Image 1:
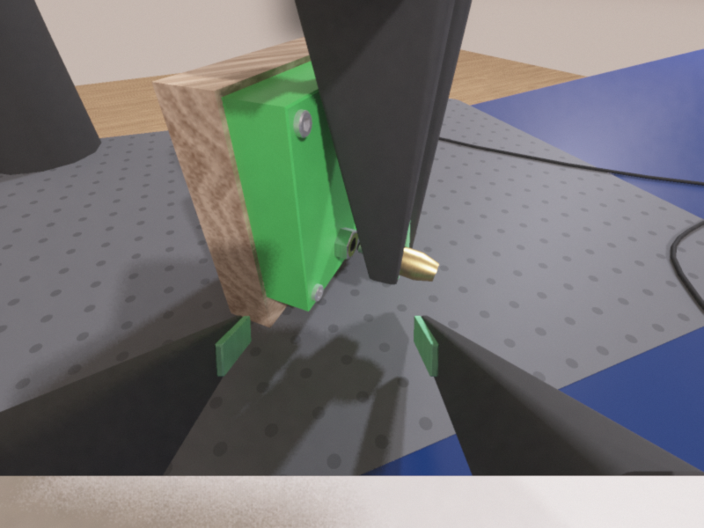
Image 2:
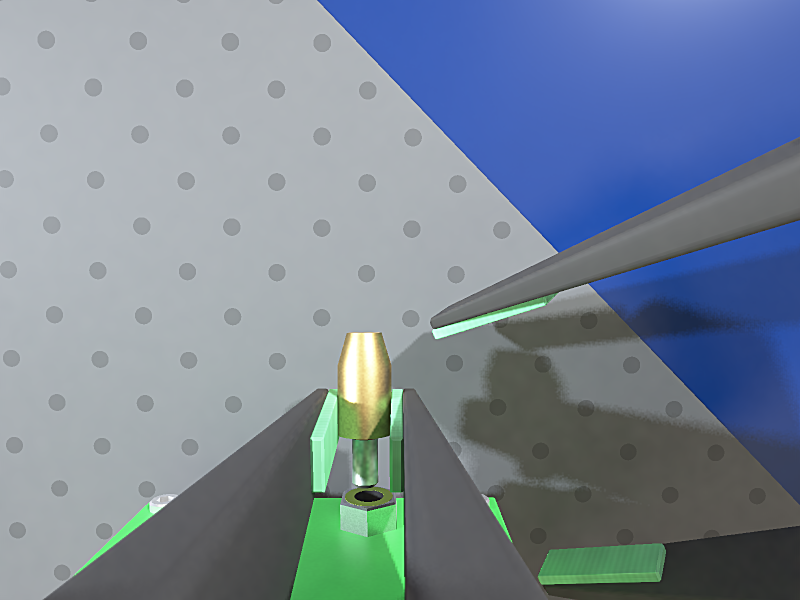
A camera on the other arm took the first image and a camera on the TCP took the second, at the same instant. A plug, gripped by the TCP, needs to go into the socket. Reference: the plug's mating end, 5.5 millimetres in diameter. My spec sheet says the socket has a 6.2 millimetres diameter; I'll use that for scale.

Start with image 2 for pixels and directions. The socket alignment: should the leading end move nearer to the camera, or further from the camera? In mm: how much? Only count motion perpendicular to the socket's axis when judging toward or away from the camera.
0.2 mm nearer
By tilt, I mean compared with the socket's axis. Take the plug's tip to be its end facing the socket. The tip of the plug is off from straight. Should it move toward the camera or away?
away
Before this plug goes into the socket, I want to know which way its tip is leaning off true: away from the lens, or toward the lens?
Toward the lens
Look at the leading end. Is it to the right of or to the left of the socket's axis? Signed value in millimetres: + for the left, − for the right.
0.7
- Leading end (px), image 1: (358, 245)
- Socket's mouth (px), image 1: (353, 244)
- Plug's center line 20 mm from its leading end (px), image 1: (405, 261)
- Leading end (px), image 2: (365, 485)
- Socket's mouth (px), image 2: (368, 496)
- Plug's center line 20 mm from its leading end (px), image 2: (364, 391)
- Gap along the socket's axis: 2.2 mm
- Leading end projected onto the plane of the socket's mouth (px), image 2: (365, 495)
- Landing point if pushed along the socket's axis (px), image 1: (353, 244)
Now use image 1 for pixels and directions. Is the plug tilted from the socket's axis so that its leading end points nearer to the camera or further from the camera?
Nearer
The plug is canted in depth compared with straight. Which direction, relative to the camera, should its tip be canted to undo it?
Away from the camera
